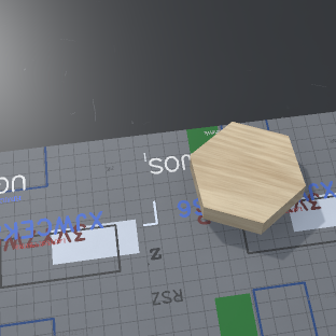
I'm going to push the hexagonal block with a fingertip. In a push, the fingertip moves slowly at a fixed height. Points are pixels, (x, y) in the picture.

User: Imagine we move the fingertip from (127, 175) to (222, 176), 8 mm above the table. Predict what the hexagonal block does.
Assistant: It slides along with almost no turn.
